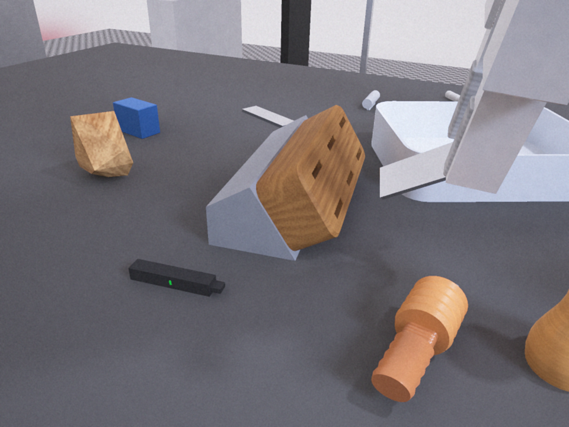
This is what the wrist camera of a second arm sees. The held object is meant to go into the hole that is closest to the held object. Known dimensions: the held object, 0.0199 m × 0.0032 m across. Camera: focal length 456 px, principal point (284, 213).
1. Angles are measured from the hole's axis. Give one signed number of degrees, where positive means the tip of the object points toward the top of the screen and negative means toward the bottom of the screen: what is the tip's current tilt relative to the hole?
3
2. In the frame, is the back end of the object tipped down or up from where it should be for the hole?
down
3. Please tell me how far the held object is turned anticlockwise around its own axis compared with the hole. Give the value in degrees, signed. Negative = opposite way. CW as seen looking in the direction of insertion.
+33
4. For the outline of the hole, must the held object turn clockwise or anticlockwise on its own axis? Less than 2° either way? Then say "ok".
Clockwise
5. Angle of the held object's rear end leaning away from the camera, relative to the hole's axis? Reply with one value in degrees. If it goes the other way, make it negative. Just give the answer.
-11
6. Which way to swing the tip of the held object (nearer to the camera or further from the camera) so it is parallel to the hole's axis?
Nearer
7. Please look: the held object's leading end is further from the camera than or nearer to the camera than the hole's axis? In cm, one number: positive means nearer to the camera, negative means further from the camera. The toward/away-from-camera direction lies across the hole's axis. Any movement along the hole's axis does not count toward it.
+0.22
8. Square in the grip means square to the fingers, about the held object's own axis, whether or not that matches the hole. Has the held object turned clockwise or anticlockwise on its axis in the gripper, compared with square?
Anticlockwise
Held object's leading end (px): (381, 183)
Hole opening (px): (339, 208)
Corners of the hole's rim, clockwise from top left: (340, 198), (343, 203), (338, 219), (334, 213)
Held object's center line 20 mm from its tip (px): (412, 173)
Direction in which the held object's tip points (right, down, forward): [-0.74, 0.25, 0.63]
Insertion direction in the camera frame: [-0.83, 0.33, 0.46]
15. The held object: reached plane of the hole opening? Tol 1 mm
No
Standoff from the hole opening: 3.03 cm
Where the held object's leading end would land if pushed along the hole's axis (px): (335, 201)
